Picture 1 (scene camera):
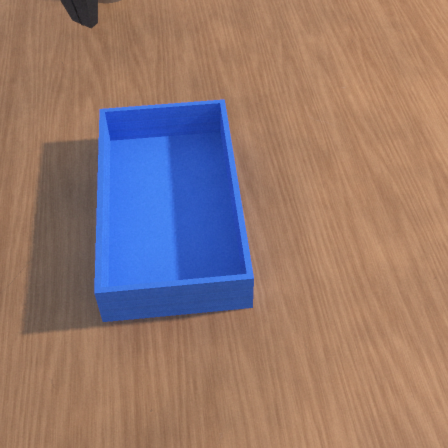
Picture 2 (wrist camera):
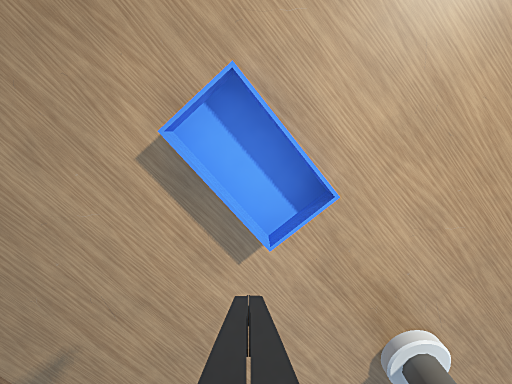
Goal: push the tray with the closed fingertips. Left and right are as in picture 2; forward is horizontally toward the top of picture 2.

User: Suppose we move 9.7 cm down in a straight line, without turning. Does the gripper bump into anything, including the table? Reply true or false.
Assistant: false
